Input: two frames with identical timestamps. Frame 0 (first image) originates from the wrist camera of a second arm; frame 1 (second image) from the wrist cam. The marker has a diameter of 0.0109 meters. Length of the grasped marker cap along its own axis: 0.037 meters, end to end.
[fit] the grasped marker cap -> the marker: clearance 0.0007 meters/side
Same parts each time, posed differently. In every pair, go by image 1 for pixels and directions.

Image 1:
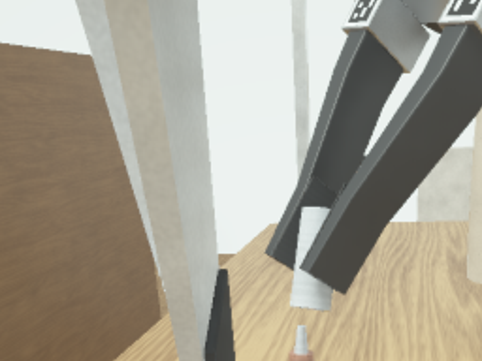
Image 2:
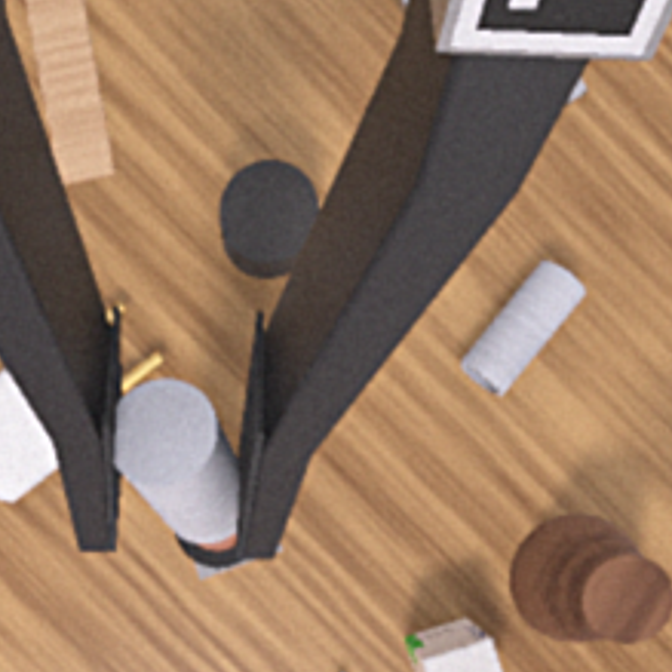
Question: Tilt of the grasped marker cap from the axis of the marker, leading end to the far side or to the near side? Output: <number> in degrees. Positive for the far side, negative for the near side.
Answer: -13.1
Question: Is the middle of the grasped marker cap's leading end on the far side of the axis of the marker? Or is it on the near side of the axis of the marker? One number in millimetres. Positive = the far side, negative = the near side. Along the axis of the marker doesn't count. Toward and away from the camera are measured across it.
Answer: 2.7
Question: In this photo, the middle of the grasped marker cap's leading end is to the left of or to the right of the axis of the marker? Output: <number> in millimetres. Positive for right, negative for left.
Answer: 3.2
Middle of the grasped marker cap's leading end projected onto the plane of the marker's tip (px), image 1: (309, 324)
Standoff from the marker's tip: 6.0 mm

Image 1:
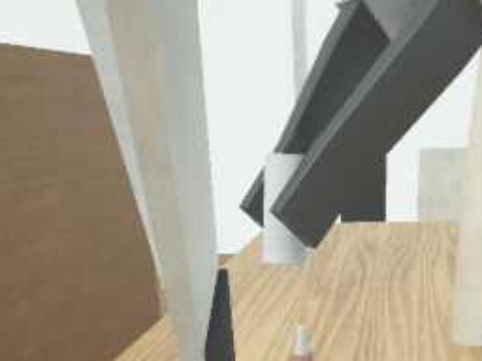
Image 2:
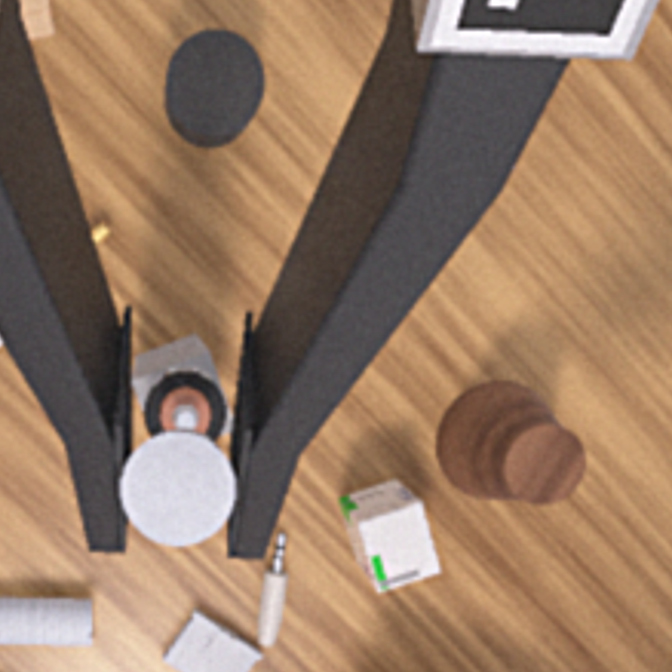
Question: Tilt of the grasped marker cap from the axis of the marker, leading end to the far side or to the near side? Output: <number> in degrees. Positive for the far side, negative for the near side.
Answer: -2.6
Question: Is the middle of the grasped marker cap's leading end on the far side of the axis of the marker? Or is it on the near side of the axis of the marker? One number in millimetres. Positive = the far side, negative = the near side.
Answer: -3.8
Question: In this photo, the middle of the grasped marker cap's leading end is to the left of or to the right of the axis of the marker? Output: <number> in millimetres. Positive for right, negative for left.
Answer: -6.7
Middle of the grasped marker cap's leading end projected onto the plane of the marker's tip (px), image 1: (284, 328)
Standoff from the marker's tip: 24.6 mm

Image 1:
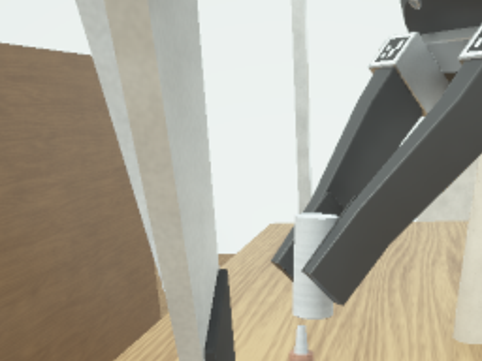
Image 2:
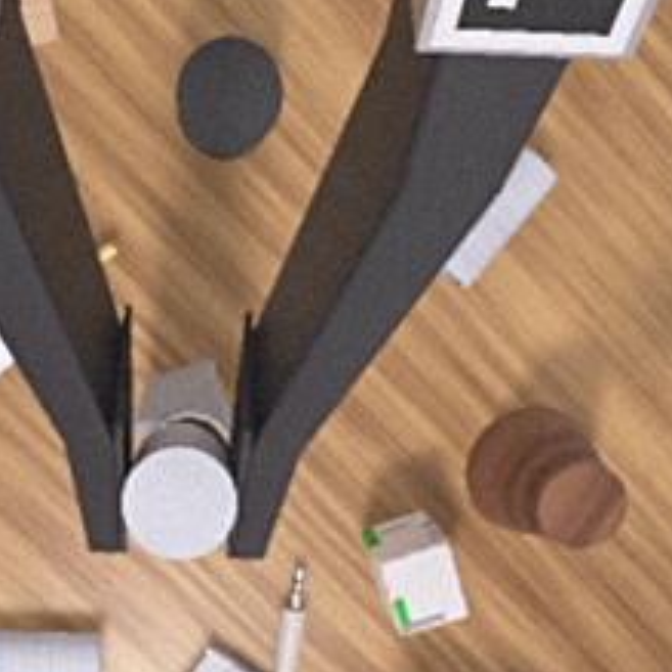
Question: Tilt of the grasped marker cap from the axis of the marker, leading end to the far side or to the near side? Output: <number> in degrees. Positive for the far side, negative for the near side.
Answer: 1.5
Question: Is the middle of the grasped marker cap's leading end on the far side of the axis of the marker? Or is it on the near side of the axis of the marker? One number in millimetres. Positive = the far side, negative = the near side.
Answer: 3.3
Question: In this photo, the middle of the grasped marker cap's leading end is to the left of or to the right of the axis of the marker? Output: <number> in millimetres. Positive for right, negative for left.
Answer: 4.3
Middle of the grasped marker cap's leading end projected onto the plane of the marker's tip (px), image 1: (312, 323)
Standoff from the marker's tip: 3.7 mm

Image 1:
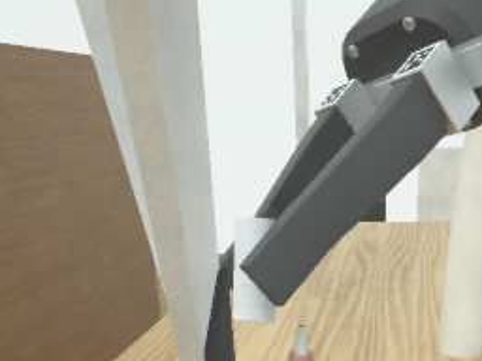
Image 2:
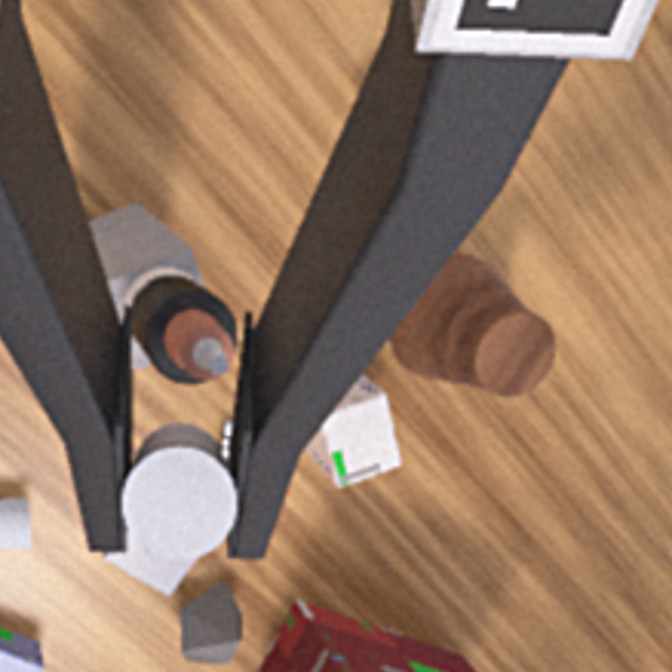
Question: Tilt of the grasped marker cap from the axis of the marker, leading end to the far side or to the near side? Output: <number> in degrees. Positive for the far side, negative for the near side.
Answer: -12.6
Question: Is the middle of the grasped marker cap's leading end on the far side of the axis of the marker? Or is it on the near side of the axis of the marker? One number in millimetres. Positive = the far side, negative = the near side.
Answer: -3.8
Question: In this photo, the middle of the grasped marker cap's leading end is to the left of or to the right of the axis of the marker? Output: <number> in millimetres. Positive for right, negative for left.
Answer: -18.1
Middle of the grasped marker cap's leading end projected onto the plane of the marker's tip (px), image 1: (254, 328)
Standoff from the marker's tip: 2.7 mm

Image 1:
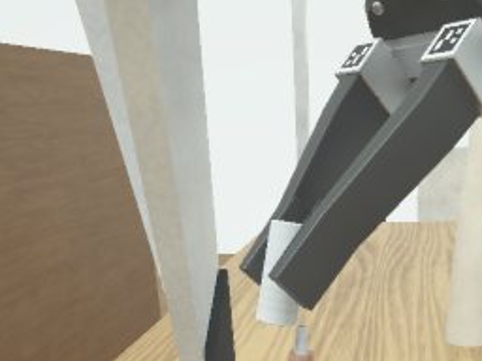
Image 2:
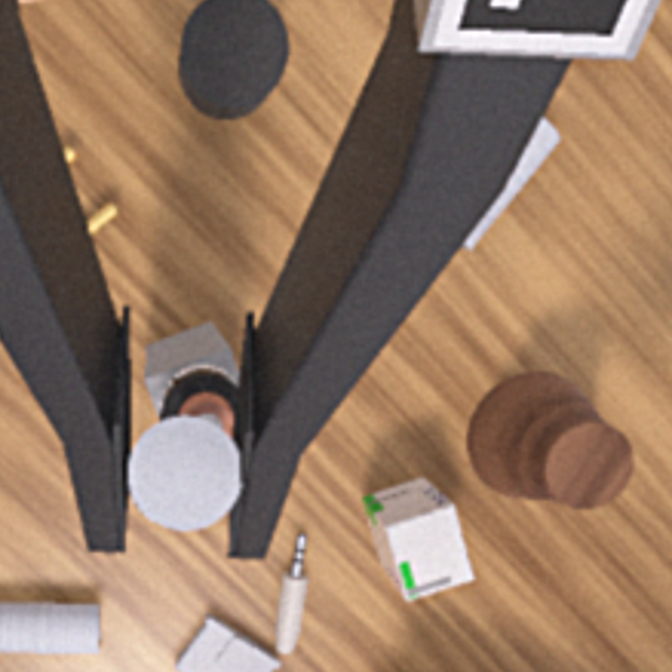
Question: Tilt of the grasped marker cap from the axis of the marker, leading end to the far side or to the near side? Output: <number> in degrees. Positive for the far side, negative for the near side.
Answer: -3.2
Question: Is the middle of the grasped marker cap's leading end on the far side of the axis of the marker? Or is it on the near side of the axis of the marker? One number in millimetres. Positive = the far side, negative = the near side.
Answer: 0.7
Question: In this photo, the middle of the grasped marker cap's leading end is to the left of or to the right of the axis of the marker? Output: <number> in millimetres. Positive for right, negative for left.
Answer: -9.9
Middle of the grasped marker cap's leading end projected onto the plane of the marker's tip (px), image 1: (276, 325)
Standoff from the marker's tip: 1.5 mm

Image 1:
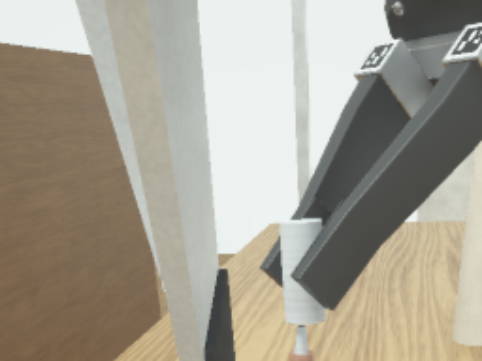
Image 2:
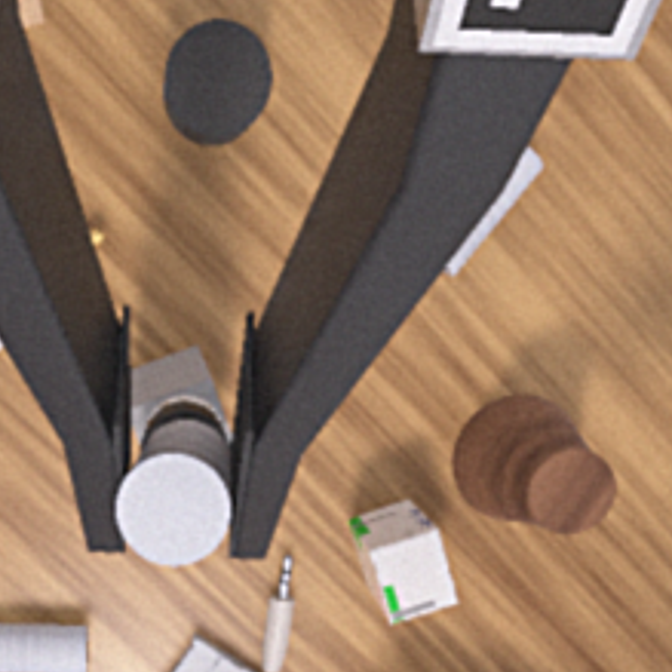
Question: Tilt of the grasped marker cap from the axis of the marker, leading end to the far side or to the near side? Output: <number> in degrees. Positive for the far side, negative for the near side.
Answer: -1.2
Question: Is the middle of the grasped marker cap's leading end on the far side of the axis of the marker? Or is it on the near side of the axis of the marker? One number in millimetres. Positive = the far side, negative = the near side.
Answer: 1.0
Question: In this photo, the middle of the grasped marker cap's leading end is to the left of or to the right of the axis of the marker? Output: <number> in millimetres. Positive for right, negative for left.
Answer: 1.6
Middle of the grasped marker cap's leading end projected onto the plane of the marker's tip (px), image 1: (305, 325)
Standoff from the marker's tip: 2.0 mm
